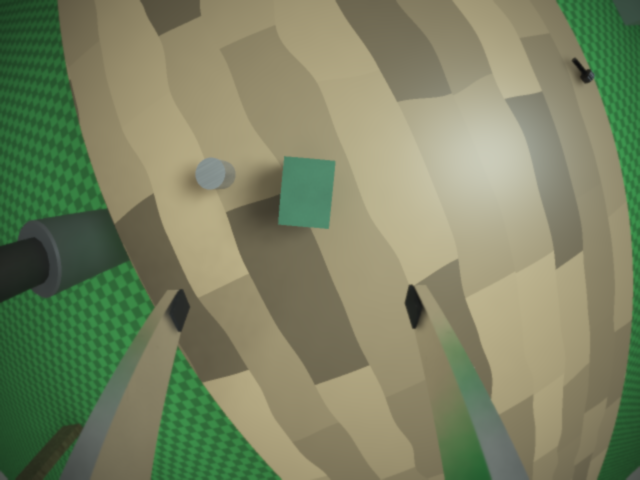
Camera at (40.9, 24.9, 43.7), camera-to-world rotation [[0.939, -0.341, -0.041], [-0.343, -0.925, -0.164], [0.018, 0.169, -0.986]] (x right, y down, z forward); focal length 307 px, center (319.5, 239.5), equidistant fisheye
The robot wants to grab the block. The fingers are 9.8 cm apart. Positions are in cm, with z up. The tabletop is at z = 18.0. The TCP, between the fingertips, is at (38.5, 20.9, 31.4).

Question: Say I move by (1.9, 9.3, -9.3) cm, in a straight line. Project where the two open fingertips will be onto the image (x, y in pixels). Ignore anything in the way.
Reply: (215, 126) and (351, 120)

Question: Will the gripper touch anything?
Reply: No
